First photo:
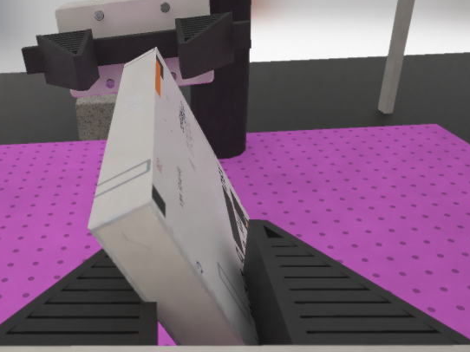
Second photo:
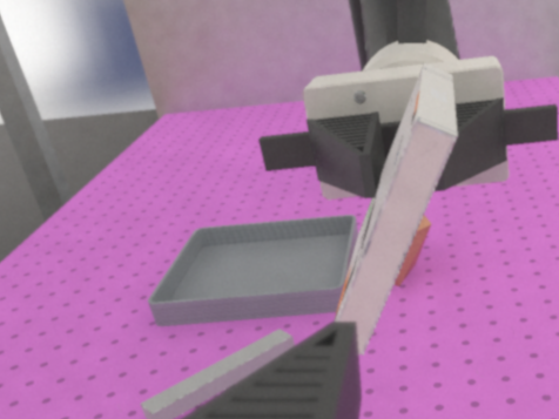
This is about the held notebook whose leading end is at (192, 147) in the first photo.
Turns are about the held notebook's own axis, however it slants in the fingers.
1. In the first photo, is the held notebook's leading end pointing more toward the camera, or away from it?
away

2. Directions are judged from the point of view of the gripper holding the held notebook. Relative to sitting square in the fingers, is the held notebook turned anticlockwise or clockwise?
anticlockwise

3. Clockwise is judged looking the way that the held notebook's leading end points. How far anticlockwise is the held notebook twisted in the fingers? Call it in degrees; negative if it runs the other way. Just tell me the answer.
29

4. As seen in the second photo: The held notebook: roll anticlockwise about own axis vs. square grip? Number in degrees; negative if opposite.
-29
